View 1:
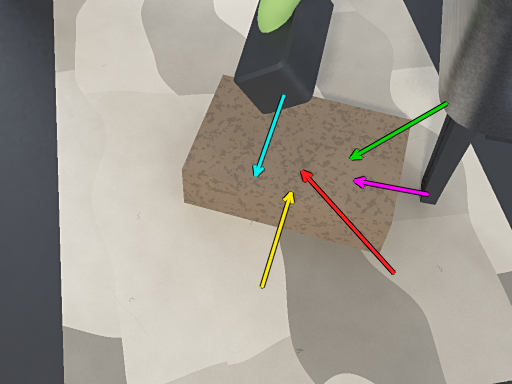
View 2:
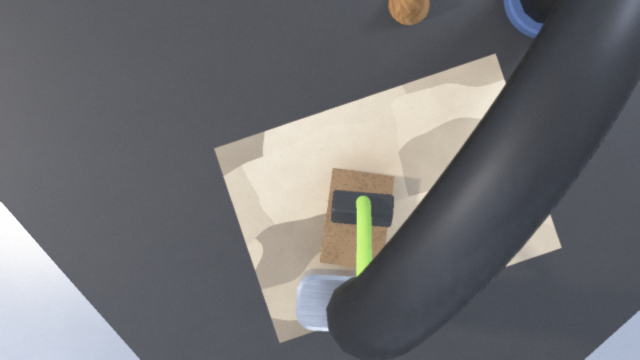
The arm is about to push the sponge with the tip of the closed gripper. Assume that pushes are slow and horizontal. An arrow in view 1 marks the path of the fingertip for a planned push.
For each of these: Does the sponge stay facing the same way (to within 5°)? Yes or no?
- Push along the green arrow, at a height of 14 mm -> No
